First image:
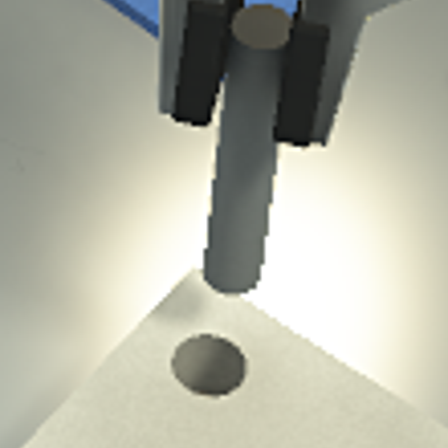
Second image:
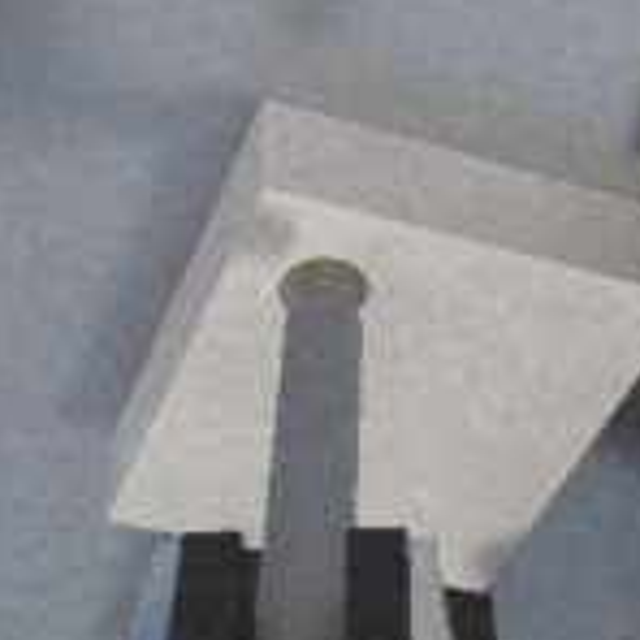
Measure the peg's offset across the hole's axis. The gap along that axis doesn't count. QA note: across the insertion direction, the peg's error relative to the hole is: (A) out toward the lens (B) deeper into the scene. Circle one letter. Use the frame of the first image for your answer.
B
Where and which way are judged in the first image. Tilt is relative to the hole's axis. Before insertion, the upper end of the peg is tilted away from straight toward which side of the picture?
Left
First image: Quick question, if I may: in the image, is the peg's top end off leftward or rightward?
It is off 4° leftward.
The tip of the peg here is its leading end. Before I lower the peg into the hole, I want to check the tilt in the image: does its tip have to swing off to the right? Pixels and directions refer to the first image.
No
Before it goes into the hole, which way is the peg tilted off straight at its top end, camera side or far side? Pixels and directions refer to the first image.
Far side
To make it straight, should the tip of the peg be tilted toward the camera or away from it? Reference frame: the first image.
The tip should be tilted 5° away from the camera.
